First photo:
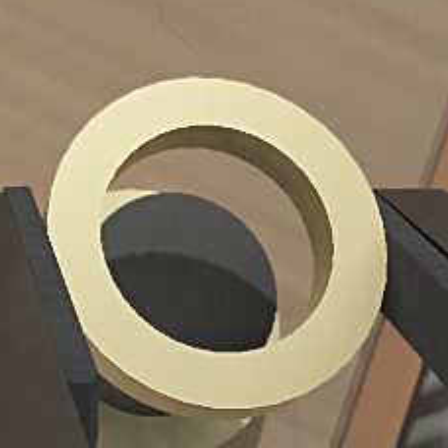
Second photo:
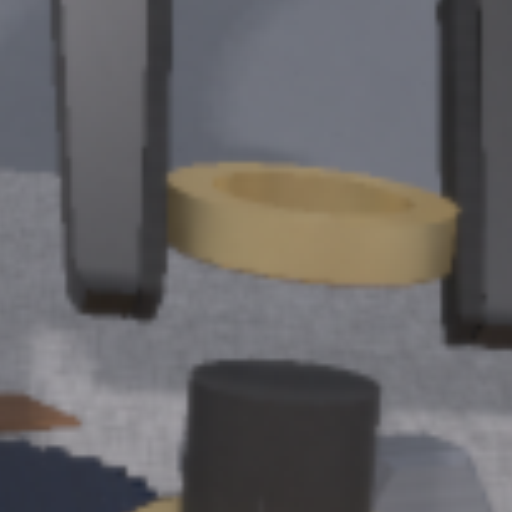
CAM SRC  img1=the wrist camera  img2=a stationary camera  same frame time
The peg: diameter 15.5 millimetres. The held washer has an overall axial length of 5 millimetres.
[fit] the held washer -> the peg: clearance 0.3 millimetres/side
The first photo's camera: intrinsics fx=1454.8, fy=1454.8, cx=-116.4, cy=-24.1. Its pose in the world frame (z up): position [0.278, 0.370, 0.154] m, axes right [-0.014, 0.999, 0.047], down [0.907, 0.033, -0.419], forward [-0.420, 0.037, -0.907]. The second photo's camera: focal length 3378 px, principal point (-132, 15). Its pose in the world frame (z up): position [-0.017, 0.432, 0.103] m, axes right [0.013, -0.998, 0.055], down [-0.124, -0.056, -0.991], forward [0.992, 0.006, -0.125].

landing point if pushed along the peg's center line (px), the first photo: (168, 287)
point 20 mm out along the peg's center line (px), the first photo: (249, 219)
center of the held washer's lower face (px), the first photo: (201, 254)
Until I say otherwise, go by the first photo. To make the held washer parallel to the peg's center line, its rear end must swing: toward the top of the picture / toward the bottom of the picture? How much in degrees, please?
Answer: 1.3 degrees down
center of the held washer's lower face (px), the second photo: (305, 253)
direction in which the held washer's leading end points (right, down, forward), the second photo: [-0.09, 0.99, 0.15]
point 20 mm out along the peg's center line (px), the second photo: (302, 137)
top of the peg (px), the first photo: (179, 287)
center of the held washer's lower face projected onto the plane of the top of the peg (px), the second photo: (296, 381)
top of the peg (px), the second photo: (285, 380)
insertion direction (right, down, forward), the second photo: [-0.06, 0.99, 0.12]
